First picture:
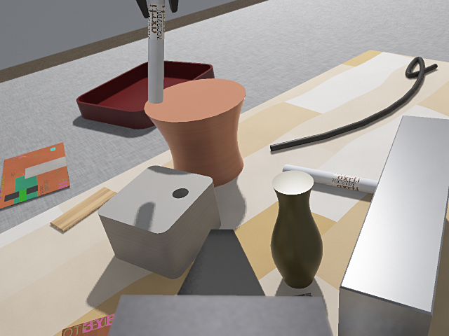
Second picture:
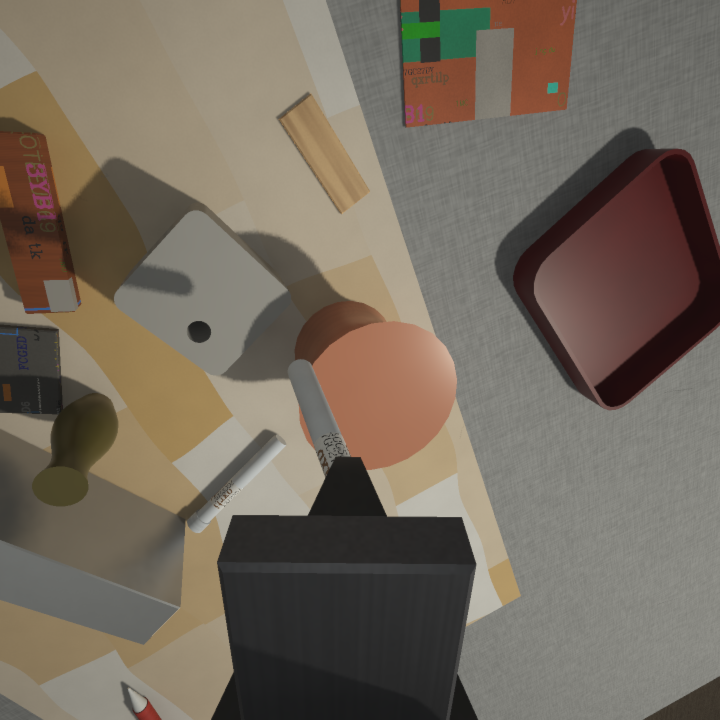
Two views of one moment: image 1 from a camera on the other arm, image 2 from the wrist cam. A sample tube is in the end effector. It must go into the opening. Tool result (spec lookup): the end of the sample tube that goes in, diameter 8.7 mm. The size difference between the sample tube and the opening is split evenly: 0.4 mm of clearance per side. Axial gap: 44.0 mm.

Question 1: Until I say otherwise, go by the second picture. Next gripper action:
Tilt the sample tube's tail end 2 deg to the left and 15 deg toward the viewer, pivoting on its tip. Move the sample tube 33.5 mm to the left and 3.9 mm toward the viewer. Then slide it straight in.
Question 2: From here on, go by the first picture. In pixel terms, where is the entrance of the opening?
(180, 193)
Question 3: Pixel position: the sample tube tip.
(155, 101)
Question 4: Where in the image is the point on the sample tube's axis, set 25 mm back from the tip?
(156, 58)
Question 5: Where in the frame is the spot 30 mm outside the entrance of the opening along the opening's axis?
(169, 148)
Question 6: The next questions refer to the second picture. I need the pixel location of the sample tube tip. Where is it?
(299, 368)
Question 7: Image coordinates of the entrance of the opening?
(199, 331)
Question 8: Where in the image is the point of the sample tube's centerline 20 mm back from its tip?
(314, 407)
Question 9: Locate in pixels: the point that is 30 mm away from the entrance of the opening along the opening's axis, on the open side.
(197, 360)
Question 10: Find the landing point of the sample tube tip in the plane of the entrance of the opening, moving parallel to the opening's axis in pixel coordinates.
(281, 326)
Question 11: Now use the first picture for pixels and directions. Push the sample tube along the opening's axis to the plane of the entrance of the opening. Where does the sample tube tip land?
(171, 164)
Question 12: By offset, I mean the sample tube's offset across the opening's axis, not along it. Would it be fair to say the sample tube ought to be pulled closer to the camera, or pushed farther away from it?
pulled
